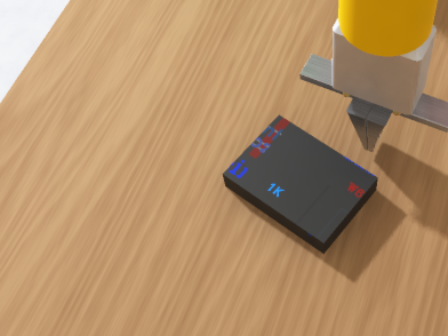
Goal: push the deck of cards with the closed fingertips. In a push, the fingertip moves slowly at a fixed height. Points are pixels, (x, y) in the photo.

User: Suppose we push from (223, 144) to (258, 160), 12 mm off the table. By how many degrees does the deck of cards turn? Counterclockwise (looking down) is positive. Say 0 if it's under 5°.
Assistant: 0
